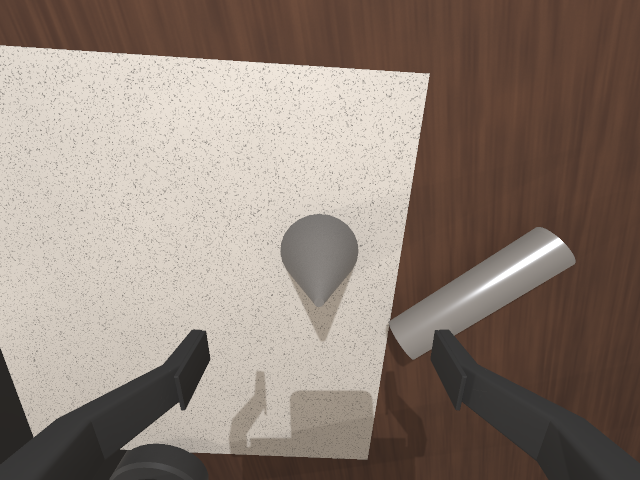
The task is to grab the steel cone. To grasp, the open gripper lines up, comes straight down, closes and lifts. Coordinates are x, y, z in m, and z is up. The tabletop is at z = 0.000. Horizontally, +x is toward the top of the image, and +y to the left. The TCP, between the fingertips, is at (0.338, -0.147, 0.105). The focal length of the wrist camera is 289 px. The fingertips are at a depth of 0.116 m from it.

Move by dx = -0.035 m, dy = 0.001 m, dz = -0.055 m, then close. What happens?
The fingers miss it, and close on air.

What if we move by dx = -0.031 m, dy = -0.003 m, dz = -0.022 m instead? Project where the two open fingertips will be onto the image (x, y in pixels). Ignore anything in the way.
(237, 366) and (414, 366)

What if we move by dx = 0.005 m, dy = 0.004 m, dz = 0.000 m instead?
(196, 333) and (423, 333)
